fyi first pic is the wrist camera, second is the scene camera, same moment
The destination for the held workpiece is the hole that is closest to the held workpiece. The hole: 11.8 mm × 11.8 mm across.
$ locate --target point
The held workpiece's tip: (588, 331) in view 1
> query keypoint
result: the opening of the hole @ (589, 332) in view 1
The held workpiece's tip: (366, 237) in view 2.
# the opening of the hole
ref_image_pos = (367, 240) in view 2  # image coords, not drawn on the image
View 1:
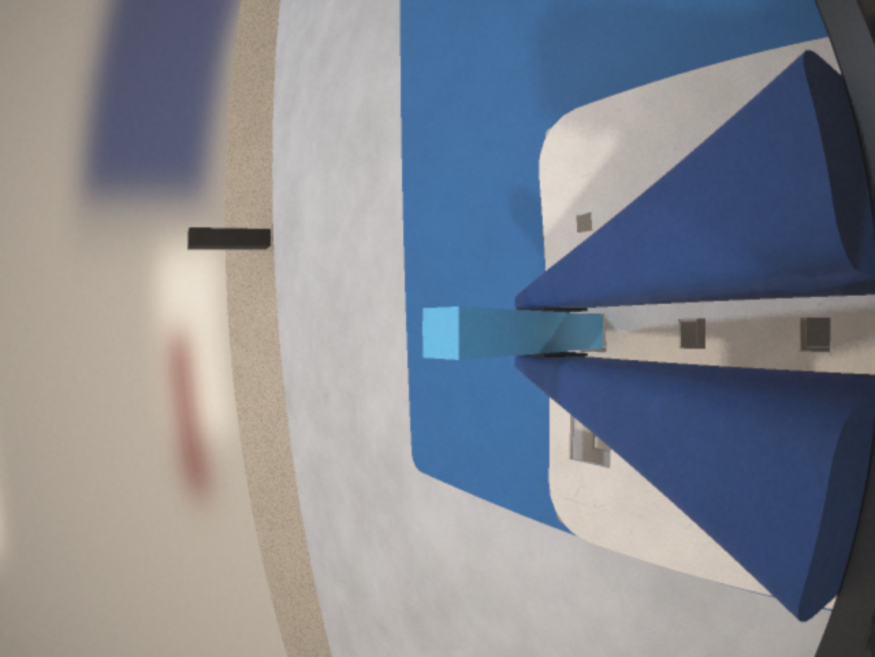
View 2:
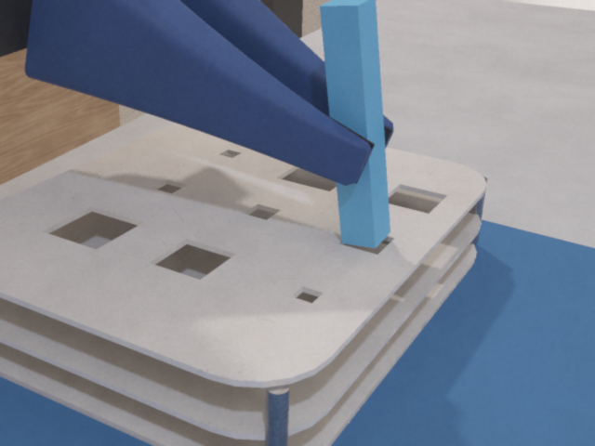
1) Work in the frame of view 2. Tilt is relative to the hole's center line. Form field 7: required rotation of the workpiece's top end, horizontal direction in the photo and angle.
Right, 8°
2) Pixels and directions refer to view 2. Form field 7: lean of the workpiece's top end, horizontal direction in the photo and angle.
Left, 8°
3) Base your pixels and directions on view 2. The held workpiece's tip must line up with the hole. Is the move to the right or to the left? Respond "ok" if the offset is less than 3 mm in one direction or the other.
ok
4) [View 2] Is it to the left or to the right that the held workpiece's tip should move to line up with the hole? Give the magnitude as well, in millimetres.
0.3 mm right
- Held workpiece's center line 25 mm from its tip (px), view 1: (546, 331)
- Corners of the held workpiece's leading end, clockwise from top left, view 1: (573, 315), (602, 314), (602, 348), (573, 347)
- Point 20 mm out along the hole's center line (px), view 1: (550, 337)
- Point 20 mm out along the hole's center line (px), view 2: (372, 175)
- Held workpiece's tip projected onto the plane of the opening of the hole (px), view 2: (366, 241)
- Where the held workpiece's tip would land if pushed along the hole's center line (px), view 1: (590, 331)
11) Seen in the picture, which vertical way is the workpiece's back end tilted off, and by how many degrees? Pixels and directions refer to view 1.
Up, 2°
